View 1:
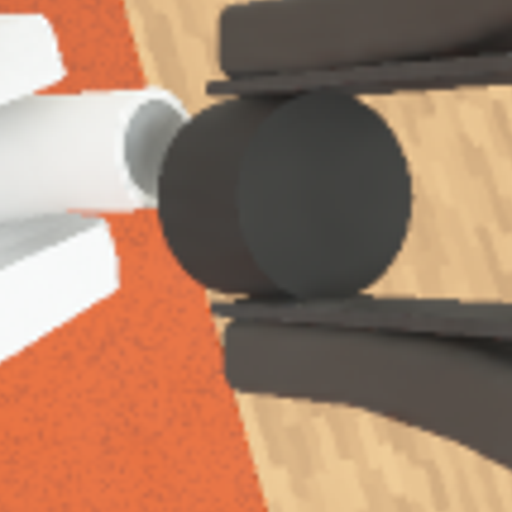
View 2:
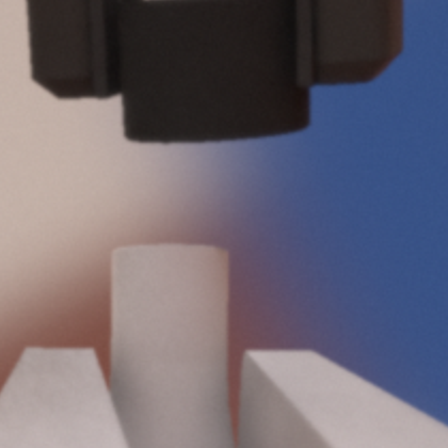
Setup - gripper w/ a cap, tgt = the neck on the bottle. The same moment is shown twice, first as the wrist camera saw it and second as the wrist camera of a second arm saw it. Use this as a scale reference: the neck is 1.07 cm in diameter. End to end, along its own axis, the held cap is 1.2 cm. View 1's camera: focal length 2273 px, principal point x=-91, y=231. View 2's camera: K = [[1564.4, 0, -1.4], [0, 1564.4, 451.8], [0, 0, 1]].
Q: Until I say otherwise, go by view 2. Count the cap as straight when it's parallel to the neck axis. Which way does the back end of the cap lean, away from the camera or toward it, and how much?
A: Toward the camera, 16 degrees.
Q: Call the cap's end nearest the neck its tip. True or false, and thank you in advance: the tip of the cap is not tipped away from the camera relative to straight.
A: False
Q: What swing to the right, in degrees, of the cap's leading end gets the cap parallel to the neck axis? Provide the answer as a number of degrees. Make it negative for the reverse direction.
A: -3
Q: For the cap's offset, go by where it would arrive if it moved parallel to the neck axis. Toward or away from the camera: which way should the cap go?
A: Away from the camera
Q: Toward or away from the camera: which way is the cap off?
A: Toward the camera
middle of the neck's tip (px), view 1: x=158, y=148
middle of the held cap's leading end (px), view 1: x=240, y=197
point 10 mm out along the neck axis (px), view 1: x=246, y=144
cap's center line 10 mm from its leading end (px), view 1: x=310, y=197
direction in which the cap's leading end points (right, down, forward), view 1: [-0.43, -0.01, 0.90]
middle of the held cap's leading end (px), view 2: x=216, y=132
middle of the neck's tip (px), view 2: x=170, y=251
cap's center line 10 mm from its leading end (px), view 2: x=212, y=19
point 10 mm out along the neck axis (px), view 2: x=171, y=143
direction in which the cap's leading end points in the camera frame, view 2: [0.08, 0.96, 0.28]
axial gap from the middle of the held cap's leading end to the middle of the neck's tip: 10.4 mm
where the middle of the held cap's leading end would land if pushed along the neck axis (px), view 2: x=214, y=247
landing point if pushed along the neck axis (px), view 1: x=148, y=199
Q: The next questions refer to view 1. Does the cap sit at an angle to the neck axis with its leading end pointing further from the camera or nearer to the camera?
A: further
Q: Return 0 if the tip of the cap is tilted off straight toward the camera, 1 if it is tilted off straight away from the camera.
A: 1
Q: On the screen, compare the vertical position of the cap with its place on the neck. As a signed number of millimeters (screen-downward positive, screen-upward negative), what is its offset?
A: +4.5 mm
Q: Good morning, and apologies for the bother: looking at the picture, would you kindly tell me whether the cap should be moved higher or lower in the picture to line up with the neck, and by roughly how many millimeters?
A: Higher, by 4.5 mm
